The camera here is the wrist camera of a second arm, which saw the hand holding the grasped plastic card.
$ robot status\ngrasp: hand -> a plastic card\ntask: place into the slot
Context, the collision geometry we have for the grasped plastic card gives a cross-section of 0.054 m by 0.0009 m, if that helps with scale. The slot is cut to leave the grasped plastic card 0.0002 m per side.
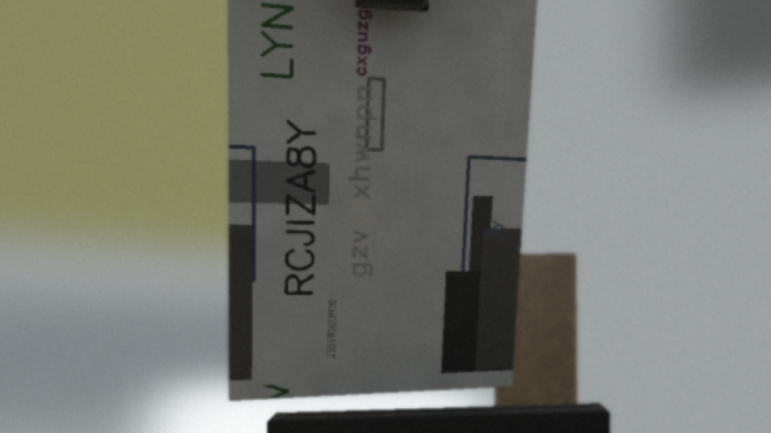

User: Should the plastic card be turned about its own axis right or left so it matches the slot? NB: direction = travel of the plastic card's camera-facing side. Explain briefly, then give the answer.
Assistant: Across its tip, its midline runs from (236,400) to (504,386)
Matched to the slot, that would run from (240,387) to (512,398)
So it's rolled about 16° right
=> left
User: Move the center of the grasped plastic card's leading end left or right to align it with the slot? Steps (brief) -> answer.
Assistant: Tip at (377,393), slot at (439,410)
Gap along the axis ≈ 2.2 mm
Pushed straight in, it lands at (378,404)
Its miss has a component of 61.0 px left
Scale that way ≈ 5.43 px/mm
Offset = 61.0 / 5.43 = 11.2 mm
=> right
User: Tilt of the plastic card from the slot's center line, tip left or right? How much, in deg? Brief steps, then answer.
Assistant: Tip at (377,393)
50 mm back along its center line: (386,124)
If it were straight, that would be at (371,127)
The difference has a component of 16.9 px right
At about 5.51 px/mm, that's 16.9 / 5.51 = 3.1 mm
Its rear end leans asin(3.1 / 50) = 4° that way, so its tip points left
=> 4 degrees left
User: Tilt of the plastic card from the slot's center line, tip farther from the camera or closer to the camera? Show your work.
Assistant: If it were straight, the plastic card would be seen about 80° from end-on
It's seen about 71° from end-on
Its rear end leans 80 - 71 = 9° closer to the camera, so its tip points farther from the camera
=> farther
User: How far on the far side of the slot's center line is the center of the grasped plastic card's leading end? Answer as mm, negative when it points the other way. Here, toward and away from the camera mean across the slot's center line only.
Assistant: +7.8
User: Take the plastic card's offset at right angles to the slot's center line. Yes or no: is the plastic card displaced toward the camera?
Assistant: No
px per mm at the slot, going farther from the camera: 1.1
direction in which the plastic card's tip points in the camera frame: [-0.05, 0.98, 0.18]
